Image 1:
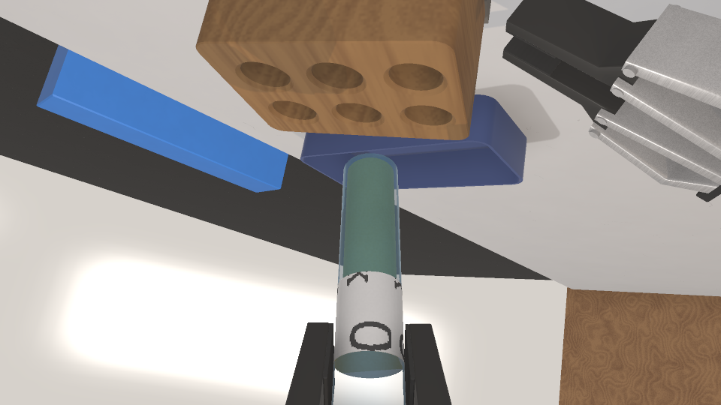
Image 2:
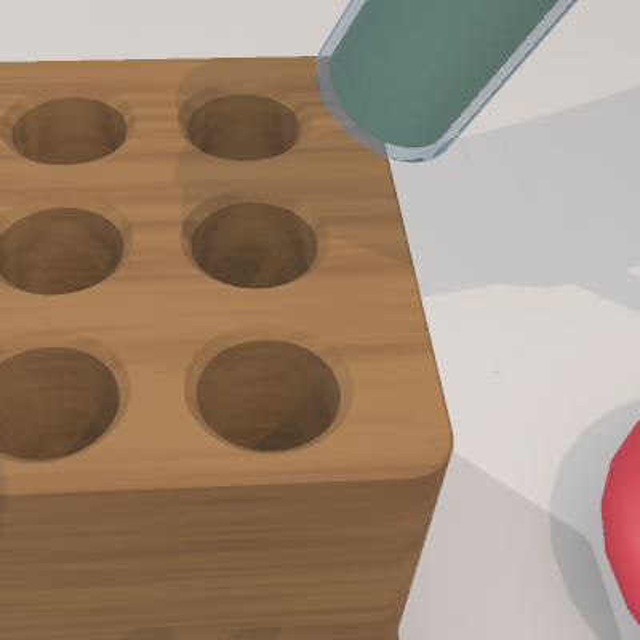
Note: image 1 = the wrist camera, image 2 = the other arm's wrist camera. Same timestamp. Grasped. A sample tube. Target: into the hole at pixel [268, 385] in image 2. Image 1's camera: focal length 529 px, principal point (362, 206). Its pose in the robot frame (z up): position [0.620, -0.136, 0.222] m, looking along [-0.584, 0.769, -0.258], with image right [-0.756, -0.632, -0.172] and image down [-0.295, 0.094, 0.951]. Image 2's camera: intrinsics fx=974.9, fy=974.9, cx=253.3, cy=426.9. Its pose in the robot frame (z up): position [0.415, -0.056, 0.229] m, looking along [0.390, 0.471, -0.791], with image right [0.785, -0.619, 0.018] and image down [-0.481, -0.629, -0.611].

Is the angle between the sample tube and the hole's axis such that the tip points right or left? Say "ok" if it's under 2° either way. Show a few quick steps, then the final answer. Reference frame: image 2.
Tip at (384, 99)
10 mm back along its center line: (423, 46)
If it were straight, that would be at (394, 29)
The difference has a component of 30.6 px right
At about 8.08 px/mm, that's 30.6 / 8.08 = 3.8 mm
Its tail end leans asin(3.8 / 10) = 22° that way, so its tip points left
Answer: left
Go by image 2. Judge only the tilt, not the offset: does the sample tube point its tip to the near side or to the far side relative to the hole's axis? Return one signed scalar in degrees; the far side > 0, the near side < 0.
11
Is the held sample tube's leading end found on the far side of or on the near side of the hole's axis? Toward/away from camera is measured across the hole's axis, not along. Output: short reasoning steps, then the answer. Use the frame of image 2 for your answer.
Image 2: tip at (384, 99), hole at (268, 385)
Image 1: tip at (370, 170), hole at (415, 80)
Let g be the gap along the axis, d the offset away from image 2's camera, and s the offset to the right in image 2
s ≈ 12.9 mm
In image 2 it looks 38.6 mm out along the axis: 0.65 g + 0.76 d - 0.05 s = 38.6
In image 1 it looks -11.6 mm across the axis (right is positive): -1.0 d - 0.08 s = -11.6
Solving: g = 48.0 mm, d = 10.6 mm
Answer: far side
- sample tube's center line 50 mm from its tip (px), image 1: (369, 280)
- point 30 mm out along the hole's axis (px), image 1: (404, 143)
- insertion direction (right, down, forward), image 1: [0.17, -0.95, 0.26]
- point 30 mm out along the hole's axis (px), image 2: (275, 248)
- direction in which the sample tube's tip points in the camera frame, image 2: [-0.37, 0.38, 0.85]
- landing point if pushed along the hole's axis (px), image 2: (349, 345)
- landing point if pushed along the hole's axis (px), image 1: (390, 62)
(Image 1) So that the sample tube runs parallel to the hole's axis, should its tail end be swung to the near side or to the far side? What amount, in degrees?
far side, 24°
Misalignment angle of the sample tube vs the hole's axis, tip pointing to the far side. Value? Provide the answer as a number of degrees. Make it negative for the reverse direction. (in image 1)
24
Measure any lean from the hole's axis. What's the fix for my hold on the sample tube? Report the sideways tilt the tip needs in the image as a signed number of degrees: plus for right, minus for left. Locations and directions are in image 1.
8°
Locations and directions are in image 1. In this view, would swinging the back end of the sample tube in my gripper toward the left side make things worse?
No
